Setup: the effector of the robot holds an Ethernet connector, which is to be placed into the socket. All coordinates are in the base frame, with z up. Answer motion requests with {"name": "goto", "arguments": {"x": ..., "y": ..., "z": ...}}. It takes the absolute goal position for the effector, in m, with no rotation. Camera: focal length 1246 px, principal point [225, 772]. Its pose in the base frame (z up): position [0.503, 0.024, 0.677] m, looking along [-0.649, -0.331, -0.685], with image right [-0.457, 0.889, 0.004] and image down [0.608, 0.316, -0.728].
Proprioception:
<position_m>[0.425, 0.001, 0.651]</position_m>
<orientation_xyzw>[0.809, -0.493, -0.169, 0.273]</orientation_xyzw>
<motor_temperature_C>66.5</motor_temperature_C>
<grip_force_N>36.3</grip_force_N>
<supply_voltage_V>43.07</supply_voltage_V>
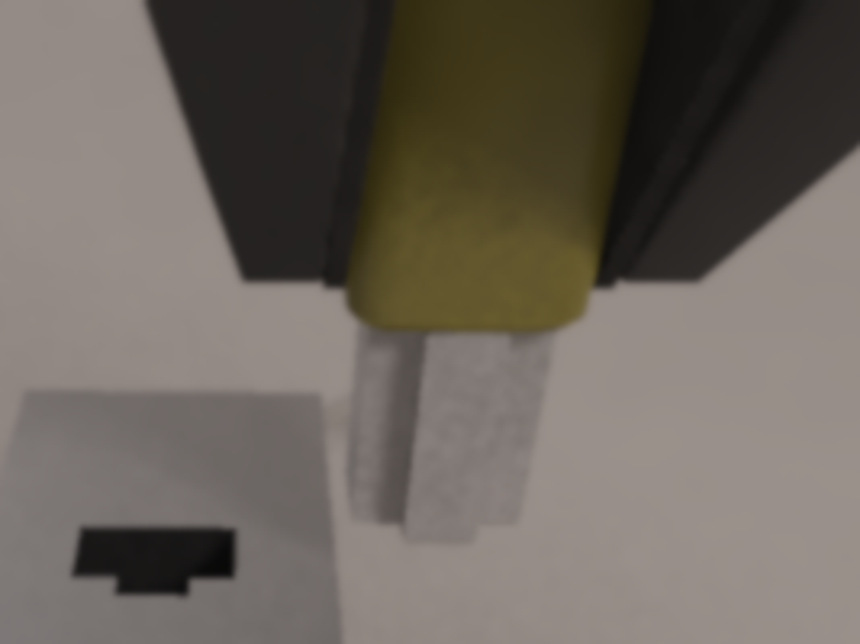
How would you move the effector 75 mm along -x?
{"name": "goto", "arguments": {"x": 0.350, "y": 0.001, "z": 0.651}}
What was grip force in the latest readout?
36.3 N
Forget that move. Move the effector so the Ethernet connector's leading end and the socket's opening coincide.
{"name": "goto", "arguments": {"x": 0.433, "y": -0.017, "z": 0.646}}
